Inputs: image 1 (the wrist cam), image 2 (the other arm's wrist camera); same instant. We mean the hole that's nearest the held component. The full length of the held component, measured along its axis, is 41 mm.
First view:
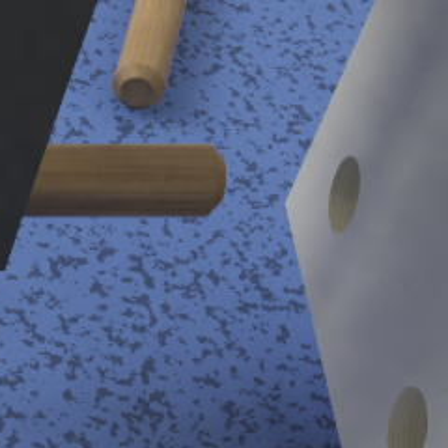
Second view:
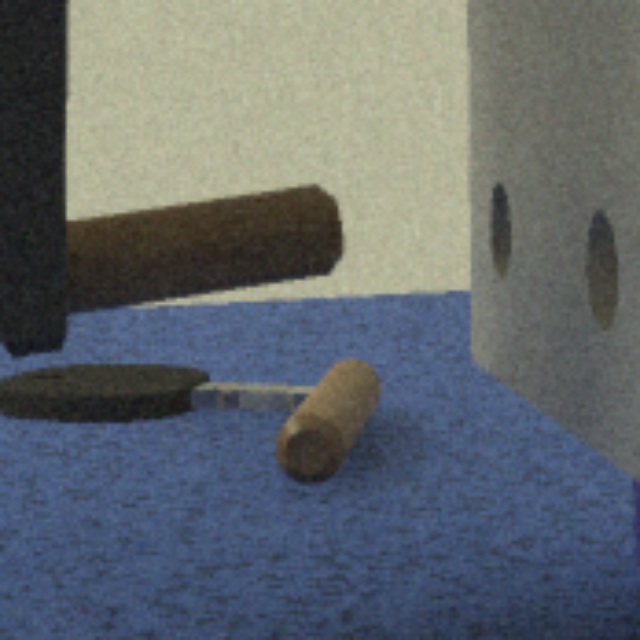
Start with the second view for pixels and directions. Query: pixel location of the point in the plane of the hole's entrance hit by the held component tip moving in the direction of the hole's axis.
(501, 223)

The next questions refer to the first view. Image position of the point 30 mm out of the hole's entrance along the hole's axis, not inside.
(62, 166)

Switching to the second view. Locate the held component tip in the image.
(338, 226)

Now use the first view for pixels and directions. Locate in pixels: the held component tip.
(221, 180)

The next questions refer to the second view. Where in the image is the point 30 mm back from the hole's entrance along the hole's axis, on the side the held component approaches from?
(133, 238)

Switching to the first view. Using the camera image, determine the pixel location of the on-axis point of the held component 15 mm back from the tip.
(75, 180)

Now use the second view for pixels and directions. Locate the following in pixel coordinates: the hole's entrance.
(500, 230)

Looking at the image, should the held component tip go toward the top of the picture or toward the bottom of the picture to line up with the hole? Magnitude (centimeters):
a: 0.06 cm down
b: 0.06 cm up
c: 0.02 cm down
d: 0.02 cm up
a

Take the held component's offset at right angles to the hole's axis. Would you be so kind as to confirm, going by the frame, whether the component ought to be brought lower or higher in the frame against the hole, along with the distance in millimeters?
Lower, 0.6 mm

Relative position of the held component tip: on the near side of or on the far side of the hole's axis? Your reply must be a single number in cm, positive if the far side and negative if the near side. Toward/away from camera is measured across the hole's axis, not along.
-0.05

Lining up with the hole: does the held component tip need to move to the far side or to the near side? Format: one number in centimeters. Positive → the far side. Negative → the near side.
0.05

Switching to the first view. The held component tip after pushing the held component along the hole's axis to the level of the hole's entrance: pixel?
(347, 193)

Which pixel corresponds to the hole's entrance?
(343, 194)

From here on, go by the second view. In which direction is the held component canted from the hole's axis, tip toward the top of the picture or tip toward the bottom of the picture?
Up

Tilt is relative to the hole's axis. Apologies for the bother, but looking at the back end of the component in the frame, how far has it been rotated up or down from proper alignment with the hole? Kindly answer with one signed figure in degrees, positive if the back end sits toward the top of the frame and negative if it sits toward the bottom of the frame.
-7°

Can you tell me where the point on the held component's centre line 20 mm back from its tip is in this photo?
(91, 264)

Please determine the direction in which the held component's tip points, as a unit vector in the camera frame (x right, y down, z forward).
[0.98, -0.12, 0.16]

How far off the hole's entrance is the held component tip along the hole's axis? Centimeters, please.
1.35 cm
